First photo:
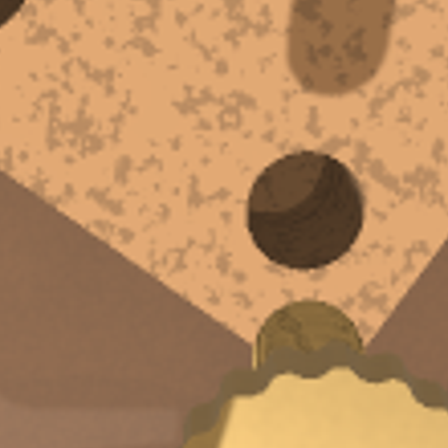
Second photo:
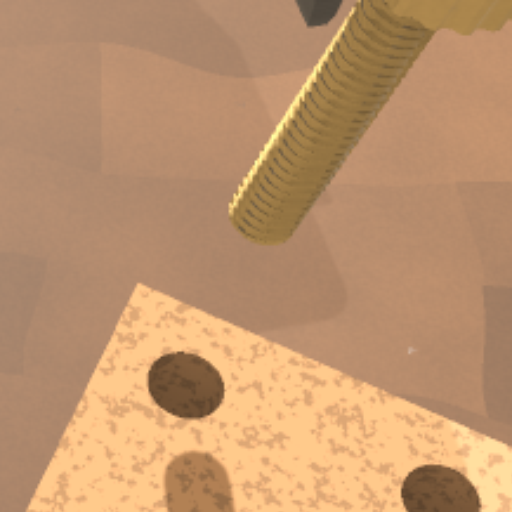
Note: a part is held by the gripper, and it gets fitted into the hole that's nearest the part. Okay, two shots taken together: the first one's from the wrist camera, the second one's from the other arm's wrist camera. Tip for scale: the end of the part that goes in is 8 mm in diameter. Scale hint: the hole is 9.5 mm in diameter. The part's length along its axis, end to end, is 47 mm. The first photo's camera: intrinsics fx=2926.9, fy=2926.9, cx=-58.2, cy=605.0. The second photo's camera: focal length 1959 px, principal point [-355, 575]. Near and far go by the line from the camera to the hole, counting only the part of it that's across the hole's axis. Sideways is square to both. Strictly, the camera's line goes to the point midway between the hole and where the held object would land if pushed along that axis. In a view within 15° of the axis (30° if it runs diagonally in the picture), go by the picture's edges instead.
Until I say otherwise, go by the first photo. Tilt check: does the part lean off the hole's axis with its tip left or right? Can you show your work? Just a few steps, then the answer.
Tip at [307, 351]
20 mm back along its center line: [315, 418]
If it were straight, that would be at [342, 415]
The difference has a component of 26.6 px left
At about 15.32 px/mm, that's 26.6 / 15.32 = 1.7 mm
Its back end leans asin(1.7 / 20) = 5° that way, so its tip points right
Final answer: right

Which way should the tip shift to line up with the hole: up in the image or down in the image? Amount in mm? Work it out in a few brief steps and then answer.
Tip at [307, 351], hole at [305, 211]
Gap along the axis ≈ 25.3 mm
Pushed straight in, it lands at [272, 285]
Its miss has a component of 74.5 px down in the image
Scale that way ≈ 12.44 px/mm
Offset = 74.5 / 12.44 = 6.0 mm
Final answer: 6.0 mm up

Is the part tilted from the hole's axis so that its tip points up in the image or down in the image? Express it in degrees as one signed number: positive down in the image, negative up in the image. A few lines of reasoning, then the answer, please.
Tip at [307, 351]
20 mm back along its center line: [315, 418]
If it were straight, that would be at [342, 415]
The difference has a component of 3.1 px down in the image
At about 14.94 px/mm, that's 3.1 / 14.94 = 0.2 mm
Its back end leans asin(0.2 / 20) = 1° that way, so its tip points up in the image
Final answer: -1

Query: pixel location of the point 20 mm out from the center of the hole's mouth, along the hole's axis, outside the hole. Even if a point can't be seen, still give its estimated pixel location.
[336, 255]

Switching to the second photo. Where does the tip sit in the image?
[260, 218]

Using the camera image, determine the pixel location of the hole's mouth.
[185, 385]

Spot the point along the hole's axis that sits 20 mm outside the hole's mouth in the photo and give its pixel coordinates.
[238, 292]

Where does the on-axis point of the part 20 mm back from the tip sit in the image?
[340, 99]

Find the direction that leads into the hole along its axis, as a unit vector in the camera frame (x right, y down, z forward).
[-0.05, 0.43, 0.90]

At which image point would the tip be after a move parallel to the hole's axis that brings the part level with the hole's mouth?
[193, 341]
